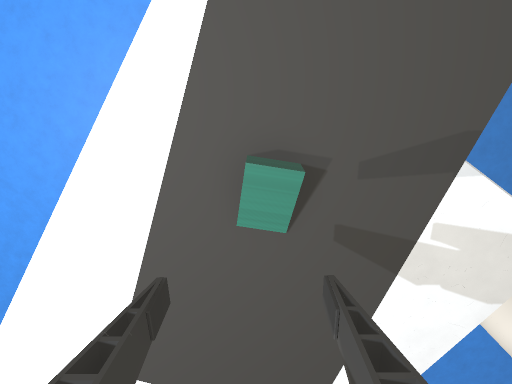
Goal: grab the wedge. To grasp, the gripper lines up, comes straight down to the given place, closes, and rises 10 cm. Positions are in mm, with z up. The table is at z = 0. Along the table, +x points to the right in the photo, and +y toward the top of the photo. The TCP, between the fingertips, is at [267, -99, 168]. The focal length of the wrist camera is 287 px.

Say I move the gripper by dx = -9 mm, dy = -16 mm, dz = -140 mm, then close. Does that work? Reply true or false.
false

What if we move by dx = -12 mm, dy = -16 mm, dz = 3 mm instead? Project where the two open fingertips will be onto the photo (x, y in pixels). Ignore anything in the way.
[149, 317] and [300, 316]

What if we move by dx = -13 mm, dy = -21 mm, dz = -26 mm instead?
[164, 290] and [293, 289]

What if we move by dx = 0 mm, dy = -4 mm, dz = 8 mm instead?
[165, 306] and [325, 305]

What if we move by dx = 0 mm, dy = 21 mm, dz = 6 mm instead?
[161, 264] and [328, 262]

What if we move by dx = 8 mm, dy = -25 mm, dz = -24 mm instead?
[194, 299] and [324, 297]

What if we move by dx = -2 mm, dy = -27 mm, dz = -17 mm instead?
[177, 307] and [311, 305]

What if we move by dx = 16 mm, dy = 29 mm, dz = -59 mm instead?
[210, 205] and [330, 203]

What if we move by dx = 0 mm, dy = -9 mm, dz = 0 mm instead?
[170, 302] and [321, 301]
